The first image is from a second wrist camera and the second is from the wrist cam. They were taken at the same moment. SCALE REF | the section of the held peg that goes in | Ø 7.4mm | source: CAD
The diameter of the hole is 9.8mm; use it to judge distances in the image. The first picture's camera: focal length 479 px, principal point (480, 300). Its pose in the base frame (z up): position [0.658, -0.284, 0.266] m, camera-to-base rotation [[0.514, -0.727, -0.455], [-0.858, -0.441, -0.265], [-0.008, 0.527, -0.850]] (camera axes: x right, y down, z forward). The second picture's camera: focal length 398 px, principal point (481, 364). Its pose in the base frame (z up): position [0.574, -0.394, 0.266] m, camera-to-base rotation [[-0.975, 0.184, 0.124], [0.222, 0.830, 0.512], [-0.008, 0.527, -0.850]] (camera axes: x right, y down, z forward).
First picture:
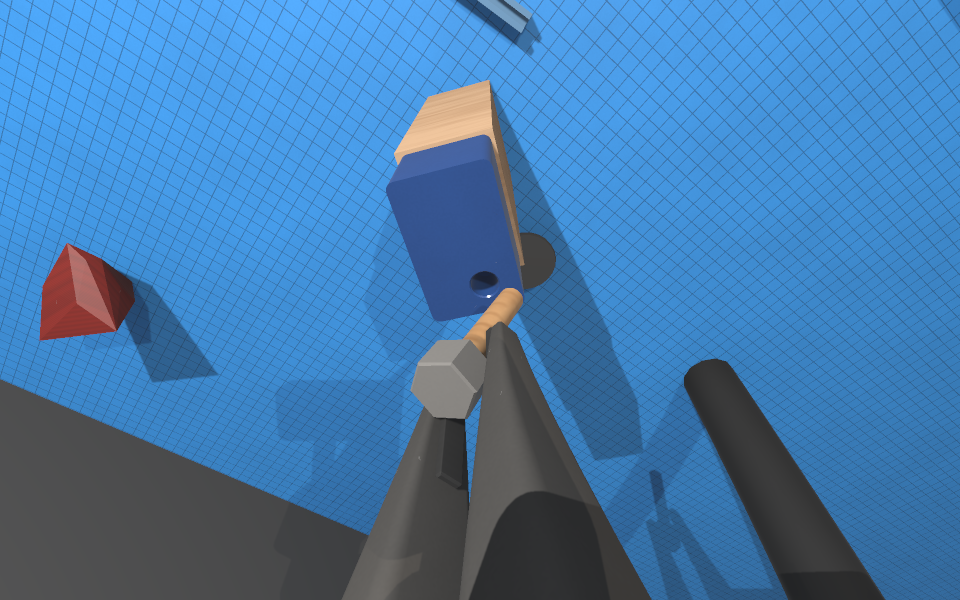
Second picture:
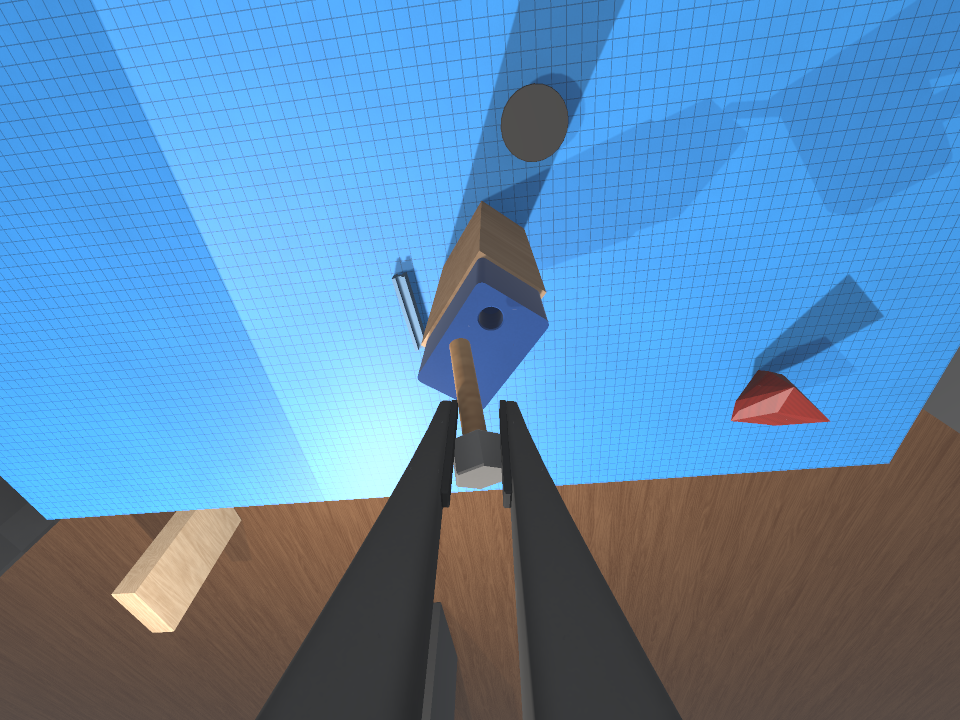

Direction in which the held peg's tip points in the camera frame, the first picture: [0.35, -0.40, 0.84]
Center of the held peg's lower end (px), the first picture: (511, 299)
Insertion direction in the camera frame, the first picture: [0.01, -0.53, 0.85]
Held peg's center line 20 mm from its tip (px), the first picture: (488, 329)
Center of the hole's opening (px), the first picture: (484, 284)
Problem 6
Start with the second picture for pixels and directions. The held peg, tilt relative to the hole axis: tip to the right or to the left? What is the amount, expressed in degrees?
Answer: 10° left
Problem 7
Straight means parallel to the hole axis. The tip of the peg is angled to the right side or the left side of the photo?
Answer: It is angled to the left side.
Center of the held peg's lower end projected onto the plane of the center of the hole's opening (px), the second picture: (462, 318)
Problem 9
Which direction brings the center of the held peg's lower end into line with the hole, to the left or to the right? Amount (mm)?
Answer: 11 mm right
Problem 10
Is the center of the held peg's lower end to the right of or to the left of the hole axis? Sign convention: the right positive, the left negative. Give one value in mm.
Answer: -11
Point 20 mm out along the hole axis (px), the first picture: (484, 316)
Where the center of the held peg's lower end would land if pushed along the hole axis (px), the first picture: (508, 264)
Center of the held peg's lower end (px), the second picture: (459, 345)
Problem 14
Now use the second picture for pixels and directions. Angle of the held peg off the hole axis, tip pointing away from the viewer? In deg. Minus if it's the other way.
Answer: -19
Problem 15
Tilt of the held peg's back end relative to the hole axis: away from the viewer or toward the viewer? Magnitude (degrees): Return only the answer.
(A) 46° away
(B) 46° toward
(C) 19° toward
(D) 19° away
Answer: D
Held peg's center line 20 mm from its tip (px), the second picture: (467, 391)
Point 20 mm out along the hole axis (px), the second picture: (491, 342)
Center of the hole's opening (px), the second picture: (491, 318)
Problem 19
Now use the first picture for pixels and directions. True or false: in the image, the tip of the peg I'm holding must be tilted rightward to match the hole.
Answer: False
